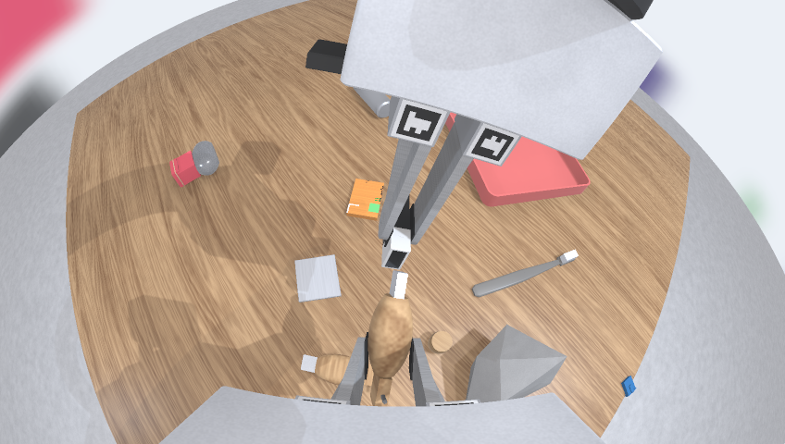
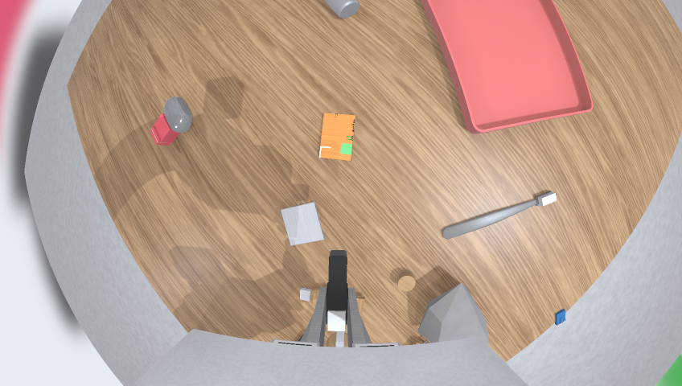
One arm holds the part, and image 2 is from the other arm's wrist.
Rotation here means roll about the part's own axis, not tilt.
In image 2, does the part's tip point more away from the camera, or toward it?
Toward
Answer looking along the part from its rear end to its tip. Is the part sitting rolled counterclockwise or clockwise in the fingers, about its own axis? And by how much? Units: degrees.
Clockwise, 9.9°
